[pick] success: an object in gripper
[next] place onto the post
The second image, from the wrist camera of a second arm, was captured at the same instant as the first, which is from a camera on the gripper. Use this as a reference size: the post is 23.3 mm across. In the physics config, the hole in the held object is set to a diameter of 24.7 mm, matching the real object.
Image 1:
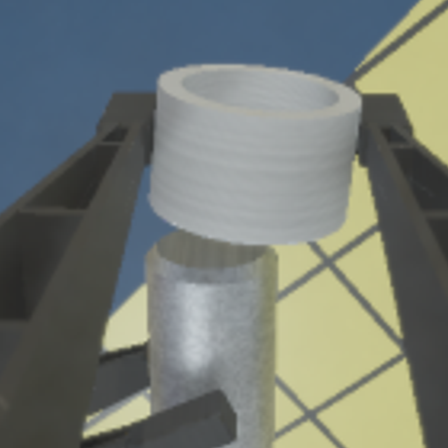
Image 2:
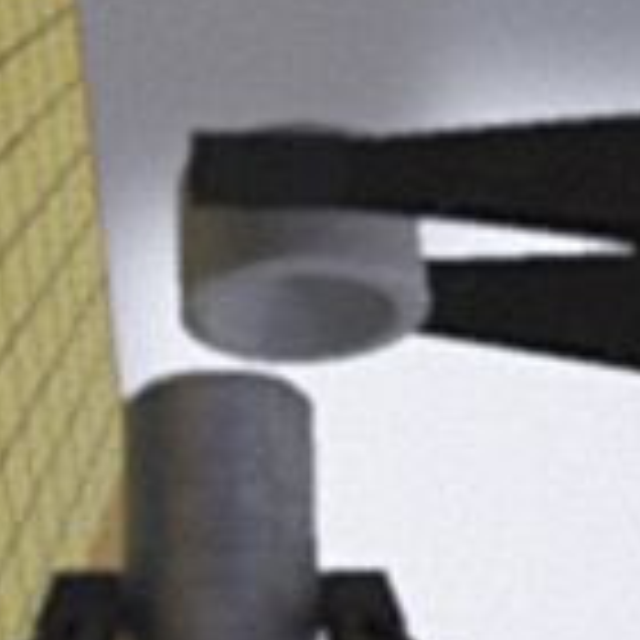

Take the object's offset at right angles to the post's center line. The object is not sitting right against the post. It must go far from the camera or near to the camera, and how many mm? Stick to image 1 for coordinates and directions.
Far from the camera, by 10.9 mm.
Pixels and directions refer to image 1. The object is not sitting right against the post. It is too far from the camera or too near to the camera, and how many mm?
Too near to the camera, by 10.9 mm.
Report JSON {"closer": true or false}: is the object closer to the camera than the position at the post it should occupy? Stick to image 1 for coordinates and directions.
{"closer": true}
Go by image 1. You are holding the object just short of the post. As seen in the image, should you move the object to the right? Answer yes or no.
No
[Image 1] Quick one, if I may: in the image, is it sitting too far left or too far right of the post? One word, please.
right
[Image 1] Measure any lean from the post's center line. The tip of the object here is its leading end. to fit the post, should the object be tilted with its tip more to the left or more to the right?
right
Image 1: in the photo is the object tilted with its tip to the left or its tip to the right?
left
